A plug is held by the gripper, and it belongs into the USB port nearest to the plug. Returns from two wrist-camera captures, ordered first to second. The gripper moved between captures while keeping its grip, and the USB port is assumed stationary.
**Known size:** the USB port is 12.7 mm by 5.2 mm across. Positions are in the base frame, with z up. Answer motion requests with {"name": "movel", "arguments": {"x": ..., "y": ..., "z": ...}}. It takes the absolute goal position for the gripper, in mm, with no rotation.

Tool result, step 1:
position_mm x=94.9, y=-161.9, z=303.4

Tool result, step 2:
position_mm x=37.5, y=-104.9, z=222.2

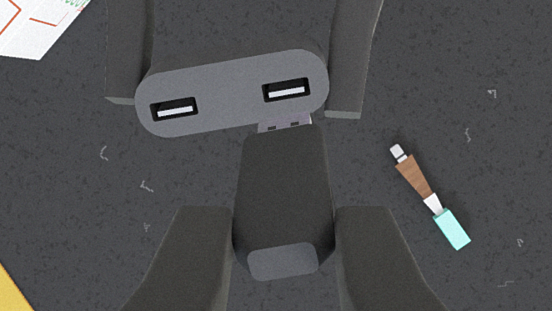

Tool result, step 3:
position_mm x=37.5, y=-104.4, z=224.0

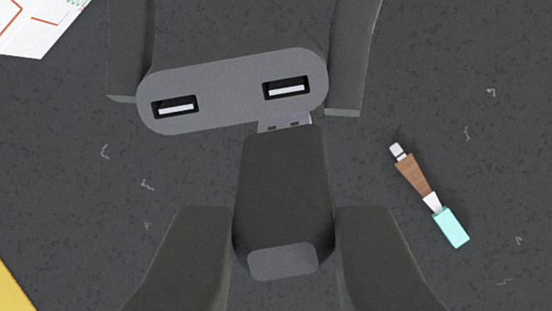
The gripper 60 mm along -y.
{"name": "movel", "arguments": {"x": 37.5, "y": -164.4, "z": 224.0}}
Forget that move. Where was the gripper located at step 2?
x=37.5, y=-104.9, z=222.2
